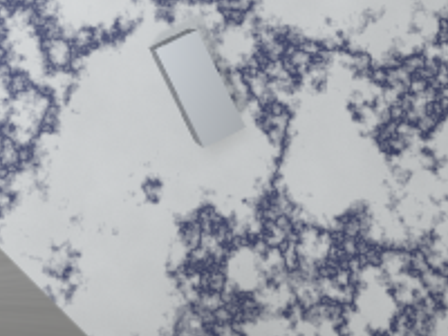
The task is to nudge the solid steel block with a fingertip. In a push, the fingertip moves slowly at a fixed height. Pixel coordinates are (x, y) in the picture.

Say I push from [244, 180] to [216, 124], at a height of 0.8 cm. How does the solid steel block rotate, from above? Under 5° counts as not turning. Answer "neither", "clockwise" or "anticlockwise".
neither

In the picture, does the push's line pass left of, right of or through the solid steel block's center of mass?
Through it

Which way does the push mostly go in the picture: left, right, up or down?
up
